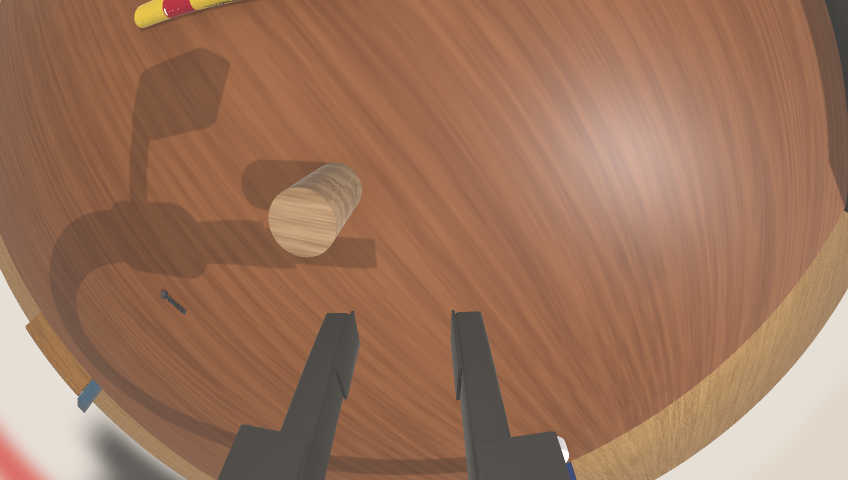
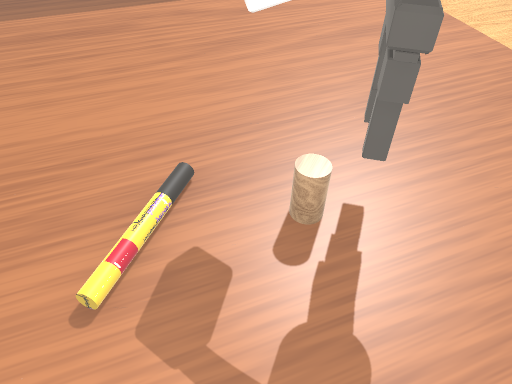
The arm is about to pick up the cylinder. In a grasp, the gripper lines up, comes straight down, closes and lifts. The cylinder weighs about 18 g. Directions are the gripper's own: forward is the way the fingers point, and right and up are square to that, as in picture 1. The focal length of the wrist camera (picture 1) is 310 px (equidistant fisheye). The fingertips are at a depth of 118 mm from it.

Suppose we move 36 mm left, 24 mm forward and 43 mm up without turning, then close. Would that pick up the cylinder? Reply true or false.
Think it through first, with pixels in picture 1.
Open fingertips: (276, 209) and (357, 204)
Their height above the table: 33 mm
Way in: clear.
The fingers overlap it by 17 mm from their tips.
Width at the pads: 27 mm
Once gripped, the pads press on it head-on.
Weight: about 18 g
Center of mass: (321, 203), 1 mm horizontally from the middle of where it's gripped
The pads can hold that.
Answer: true

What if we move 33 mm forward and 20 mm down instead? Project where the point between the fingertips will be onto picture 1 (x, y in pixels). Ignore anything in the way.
(409, 316)

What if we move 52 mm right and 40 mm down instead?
(518, 385)

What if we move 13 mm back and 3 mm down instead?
(402, 357)
